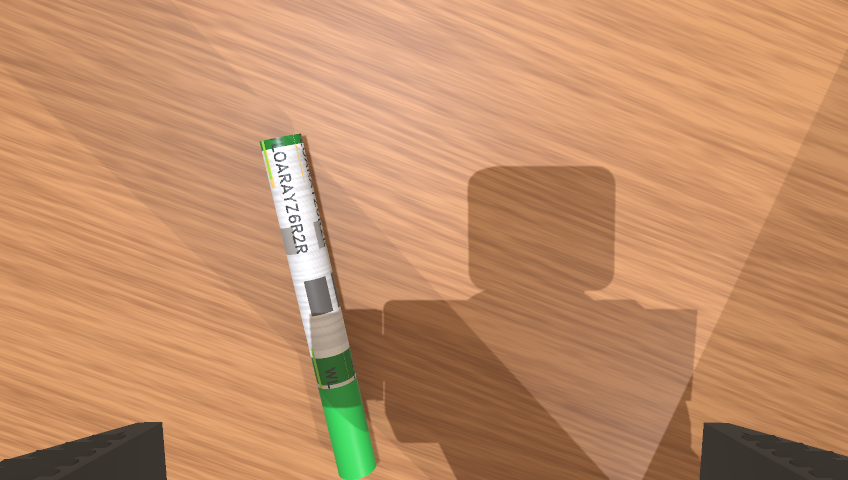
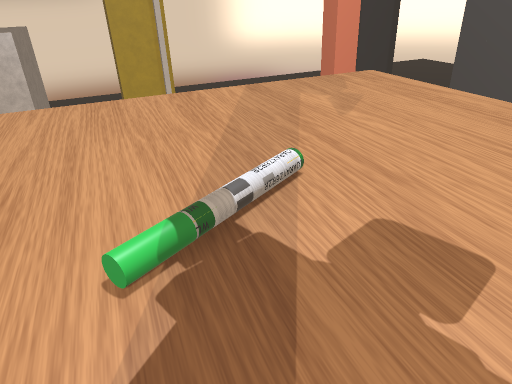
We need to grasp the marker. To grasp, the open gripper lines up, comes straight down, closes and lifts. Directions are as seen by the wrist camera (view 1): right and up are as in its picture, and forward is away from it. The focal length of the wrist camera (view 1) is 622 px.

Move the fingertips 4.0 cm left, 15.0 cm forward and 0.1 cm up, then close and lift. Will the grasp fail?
Yes

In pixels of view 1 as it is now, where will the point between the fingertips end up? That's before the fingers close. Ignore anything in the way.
[324, 321]

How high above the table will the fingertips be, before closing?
1.6 cm

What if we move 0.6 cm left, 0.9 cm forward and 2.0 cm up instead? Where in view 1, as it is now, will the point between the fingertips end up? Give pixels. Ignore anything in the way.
[395, 314]

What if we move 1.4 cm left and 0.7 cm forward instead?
[344, 441]
